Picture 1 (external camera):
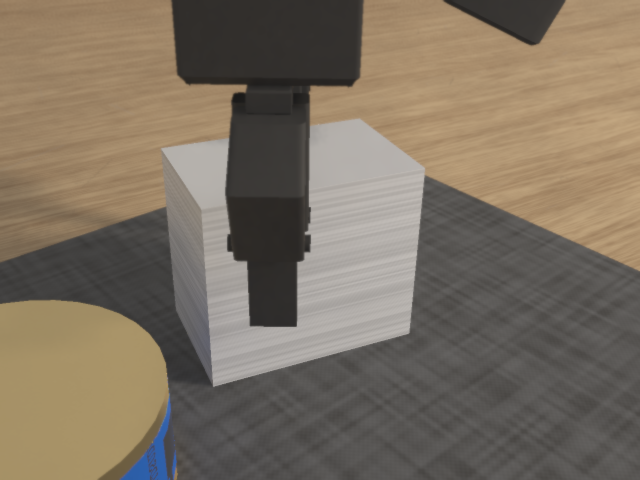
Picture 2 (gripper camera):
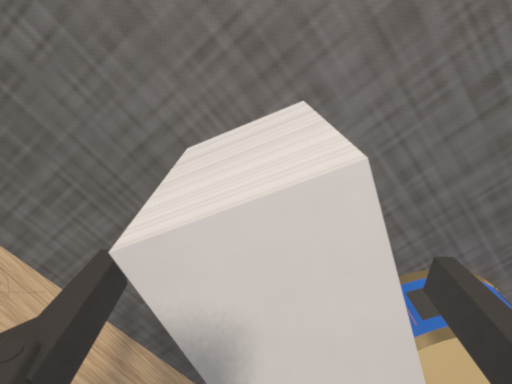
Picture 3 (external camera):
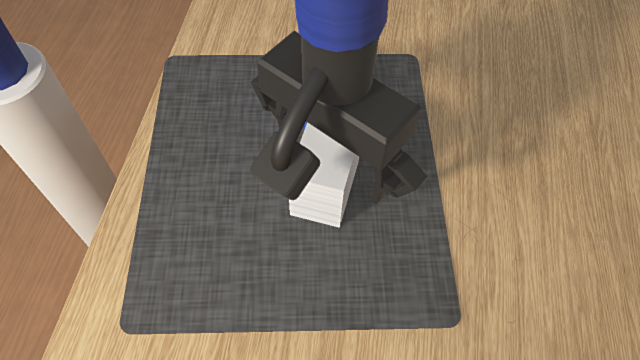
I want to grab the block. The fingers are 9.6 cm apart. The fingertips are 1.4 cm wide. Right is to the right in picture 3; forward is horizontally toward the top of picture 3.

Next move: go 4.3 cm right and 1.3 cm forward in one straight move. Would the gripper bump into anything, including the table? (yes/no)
yes
